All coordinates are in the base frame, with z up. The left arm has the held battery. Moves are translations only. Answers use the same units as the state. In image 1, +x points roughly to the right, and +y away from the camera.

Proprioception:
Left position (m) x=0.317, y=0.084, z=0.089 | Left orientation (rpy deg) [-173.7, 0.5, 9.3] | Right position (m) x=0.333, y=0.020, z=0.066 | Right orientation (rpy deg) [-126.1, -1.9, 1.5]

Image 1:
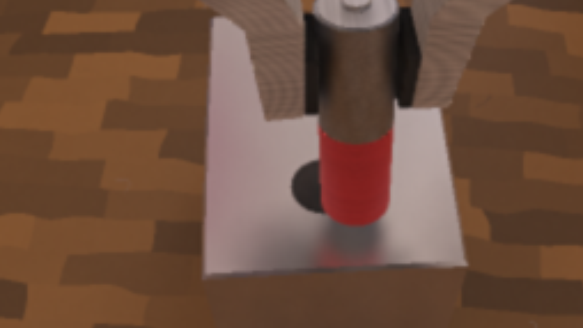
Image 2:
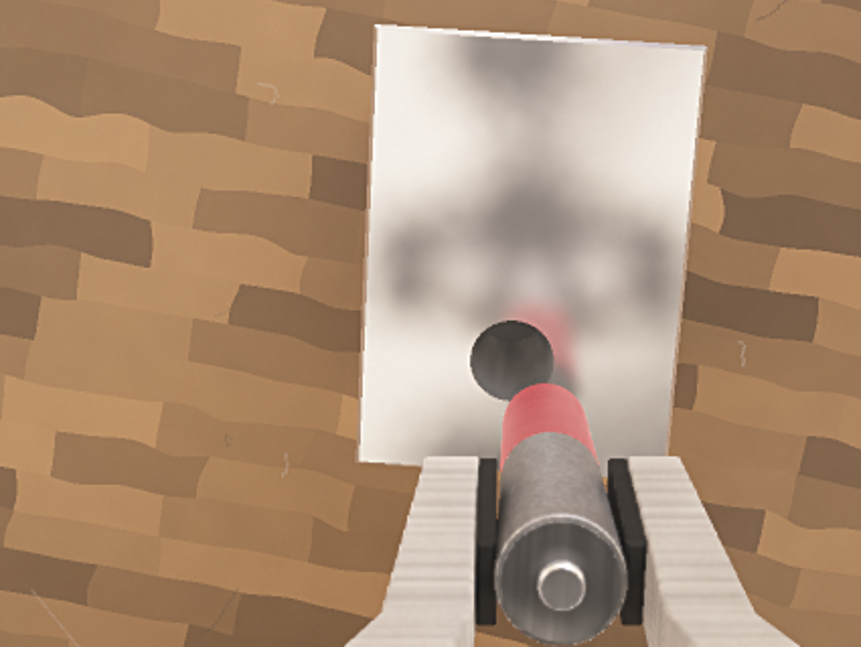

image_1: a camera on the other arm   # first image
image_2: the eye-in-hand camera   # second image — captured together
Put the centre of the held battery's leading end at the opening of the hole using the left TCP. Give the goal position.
x=0.310, y=0.092, z=0.083
